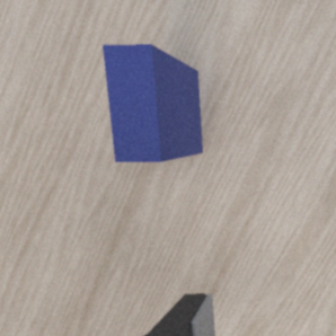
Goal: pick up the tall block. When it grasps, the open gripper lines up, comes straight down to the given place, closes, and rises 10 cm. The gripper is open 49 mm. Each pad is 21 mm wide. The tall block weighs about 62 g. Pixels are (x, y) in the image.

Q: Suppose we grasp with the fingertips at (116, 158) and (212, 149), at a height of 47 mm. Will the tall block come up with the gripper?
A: Yes
